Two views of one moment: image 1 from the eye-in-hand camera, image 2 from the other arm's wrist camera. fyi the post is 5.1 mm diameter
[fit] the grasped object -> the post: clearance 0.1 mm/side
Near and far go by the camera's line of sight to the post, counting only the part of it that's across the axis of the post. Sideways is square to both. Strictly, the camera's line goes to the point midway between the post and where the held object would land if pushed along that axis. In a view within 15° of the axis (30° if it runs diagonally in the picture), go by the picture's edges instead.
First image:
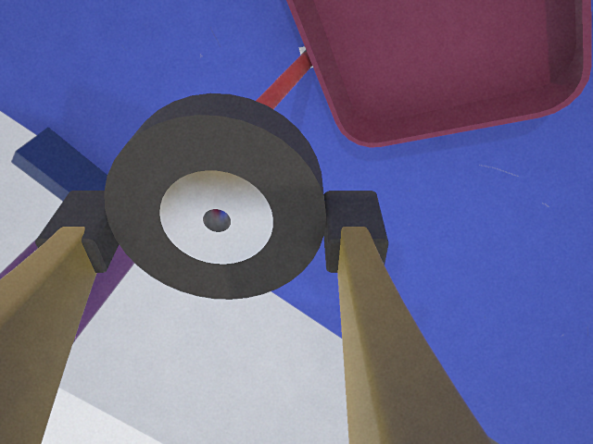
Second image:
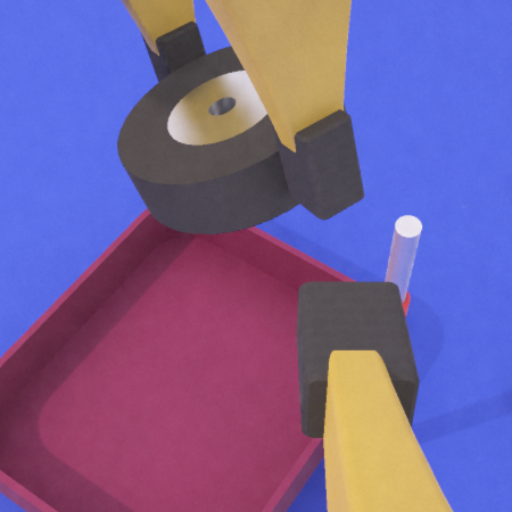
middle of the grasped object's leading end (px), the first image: (225, 188)
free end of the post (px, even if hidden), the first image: (162, 213)
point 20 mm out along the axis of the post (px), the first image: (116, 263)
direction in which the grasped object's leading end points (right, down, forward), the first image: [0.00, -0.56, 0.83]
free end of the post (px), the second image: (408, 226)
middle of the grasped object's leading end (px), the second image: (245, 160)
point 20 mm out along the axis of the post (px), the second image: (423, 156)
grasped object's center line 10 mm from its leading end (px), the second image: (226, 116)
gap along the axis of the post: 0.0077 m
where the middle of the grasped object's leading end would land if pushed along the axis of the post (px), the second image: (247, 185)
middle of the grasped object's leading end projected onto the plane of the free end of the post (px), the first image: (241, 169)
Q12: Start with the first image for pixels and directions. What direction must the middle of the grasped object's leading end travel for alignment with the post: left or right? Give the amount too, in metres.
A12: left, 0.0072 m
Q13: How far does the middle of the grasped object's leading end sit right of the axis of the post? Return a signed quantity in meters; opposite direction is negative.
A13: 0.0072
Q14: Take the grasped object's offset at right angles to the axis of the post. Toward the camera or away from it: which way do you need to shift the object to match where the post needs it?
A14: Away
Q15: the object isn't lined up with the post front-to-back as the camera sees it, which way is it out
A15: forward, toward the camera
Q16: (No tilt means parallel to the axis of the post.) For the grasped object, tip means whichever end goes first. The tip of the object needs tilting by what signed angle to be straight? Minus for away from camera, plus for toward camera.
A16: +18°
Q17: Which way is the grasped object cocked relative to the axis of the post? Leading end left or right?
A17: left
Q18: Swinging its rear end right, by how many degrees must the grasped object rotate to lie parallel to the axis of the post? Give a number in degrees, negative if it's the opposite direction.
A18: -11
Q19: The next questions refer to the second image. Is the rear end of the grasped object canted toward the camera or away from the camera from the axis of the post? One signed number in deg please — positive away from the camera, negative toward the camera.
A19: 12
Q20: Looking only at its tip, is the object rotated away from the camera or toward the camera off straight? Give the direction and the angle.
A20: Toward the camera, 12°
